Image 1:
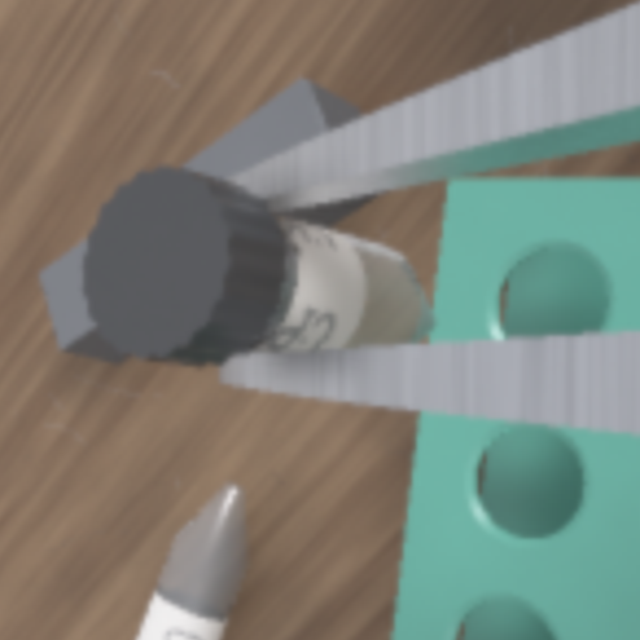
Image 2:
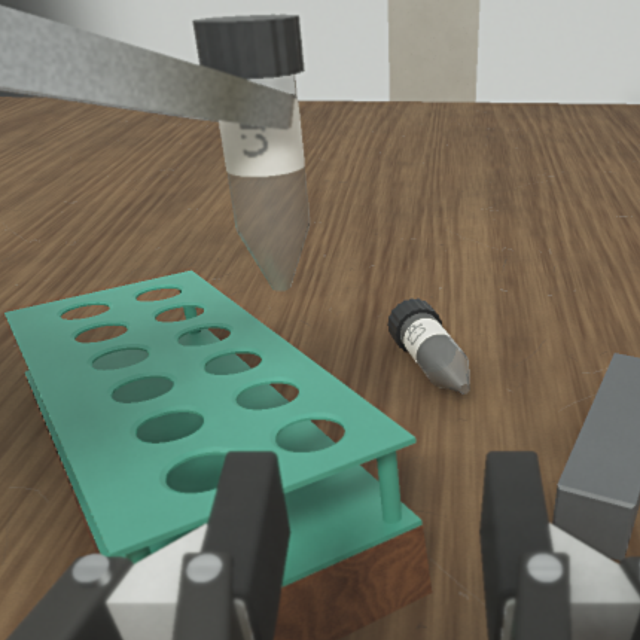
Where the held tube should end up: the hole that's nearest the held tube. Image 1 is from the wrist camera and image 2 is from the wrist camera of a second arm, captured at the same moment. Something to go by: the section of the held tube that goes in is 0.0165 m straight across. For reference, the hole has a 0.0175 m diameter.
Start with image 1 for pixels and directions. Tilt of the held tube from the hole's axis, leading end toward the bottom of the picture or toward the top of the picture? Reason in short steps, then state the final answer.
Leading end at (421, 322)
50 mm back along its center line: (187, 270)
If it were straight, that would be at (186, 293)
The difference has a component of 23.3 px toward the top of the picture
At about 9.27 px/mm, that's 23.3 / 9.27 = 2.5 mm
Its rear end leans asin(2.5 / 50) = 3° that way, so its leading end points toward the bottom of the picture
=> Down
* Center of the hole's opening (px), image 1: (548, 305)
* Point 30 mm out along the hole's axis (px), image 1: (451, 289)
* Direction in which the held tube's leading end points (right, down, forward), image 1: [0.73, 0.06, 0.68]
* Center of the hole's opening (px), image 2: (309, 431)
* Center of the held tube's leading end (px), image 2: (281, 288)
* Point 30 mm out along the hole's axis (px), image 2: (293, 319)
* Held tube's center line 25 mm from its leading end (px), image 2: (267, 178)
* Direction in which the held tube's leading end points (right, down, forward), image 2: [0.03, 0.86, 0.50]
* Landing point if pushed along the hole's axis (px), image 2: (302, 423)
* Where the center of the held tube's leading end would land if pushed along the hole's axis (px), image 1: (542, 336)
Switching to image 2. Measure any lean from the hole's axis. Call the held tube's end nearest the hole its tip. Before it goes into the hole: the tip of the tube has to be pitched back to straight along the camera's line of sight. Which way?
Toward the lens
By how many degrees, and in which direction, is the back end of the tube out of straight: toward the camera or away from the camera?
3°, toward the camera
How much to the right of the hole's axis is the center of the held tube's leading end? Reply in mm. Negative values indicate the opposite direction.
-1.5
